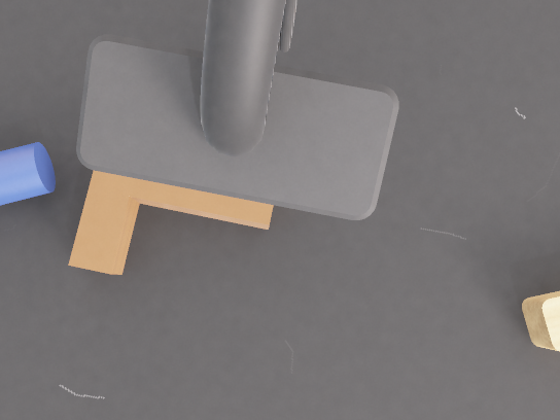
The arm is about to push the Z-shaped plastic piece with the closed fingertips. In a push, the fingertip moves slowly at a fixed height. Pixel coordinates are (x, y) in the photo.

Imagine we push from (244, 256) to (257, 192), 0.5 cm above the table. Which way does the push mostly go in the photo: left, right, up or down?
up

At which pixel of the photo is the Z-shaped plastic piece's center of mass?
(186, 190)

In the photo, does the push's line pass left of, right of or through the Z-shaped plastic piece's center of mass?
Right of it

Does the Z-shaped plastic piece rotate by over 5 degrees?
Yes.
